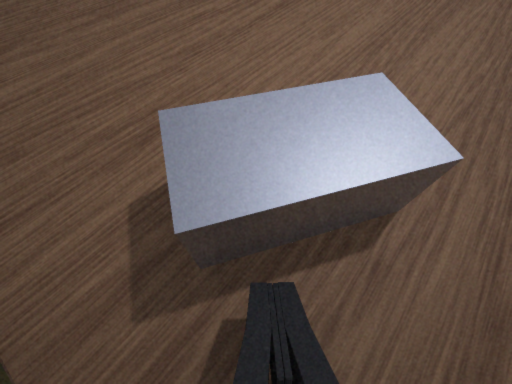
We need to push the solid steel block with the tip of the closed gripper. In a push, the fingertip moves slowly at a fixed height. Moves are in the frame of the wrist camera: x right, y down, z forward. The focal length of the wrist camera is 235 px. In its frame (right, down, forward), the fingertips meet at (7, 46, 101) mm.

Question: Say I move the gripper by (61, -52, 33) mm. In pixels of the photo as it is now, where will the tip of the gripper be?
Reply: (374, 182)

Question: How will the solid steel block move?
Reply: It slides, and turns counterclockwise by about 15° (seen from above).

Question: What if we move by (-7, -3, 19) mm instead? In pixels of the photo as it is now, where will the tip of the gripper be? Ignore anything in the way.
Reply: (256, 277)
